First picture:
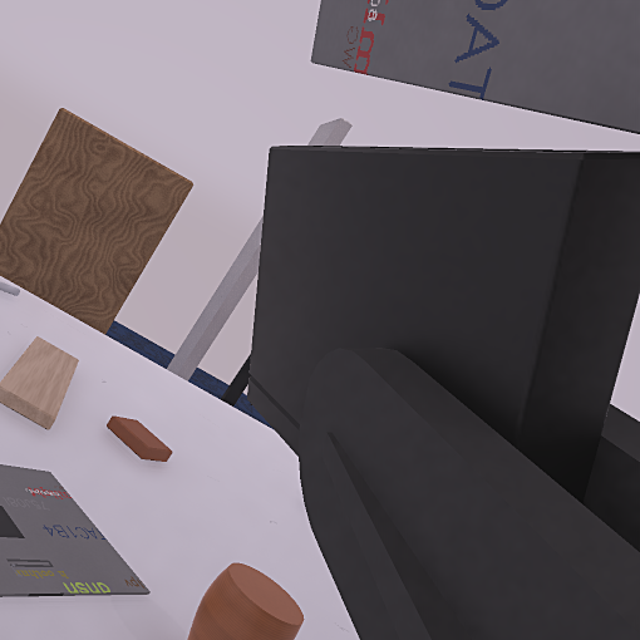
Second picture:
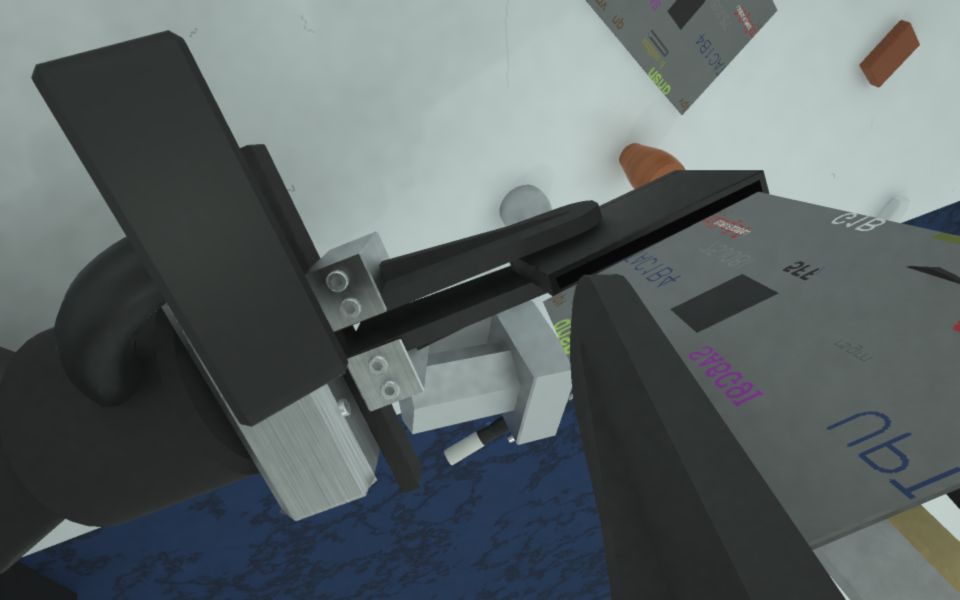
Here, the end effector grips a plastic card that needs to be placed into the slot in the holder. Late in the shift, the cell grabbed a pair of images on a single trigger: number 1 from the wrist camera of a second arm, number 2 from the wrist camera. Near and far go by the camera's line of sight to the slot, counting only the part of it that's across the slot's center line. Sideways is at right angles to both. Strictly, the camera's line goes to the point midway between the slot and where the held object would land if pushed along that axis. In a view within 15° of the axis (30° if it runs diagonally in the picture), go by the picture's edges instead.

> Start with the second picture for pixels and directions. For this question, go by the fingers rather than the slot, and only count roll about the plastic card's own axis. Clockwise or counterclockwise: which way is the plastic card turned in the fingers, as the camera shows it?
counterclockwise

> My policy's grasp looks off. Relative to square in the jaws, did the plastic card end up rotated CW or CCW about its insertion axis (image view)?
CCW

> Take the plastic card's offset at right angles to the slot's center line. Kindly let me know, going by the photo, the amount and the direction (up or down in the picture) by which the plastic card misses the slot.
Down, 4 mm

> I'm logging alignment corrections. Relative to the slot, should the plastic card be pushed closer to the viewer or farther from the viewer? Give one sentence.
It should be pushed farther from the viewer.

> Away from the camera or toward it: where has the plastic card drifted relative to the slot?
Toward it

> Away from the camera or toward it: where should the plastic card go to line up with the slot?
Away from it

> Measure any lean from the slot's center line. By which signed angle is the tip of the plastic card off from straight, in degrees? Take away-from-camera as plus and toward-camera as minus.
+8.7°

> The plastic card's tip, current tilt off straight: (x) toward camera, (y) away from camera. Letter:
y

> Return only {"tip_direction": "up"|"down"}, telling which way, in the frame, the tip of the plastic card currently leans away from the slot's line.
{"tip_direction": "up"}

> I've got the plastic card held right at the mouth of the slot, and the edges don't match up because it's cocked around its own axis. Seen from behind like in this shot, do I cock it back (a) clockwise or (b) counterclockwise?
a
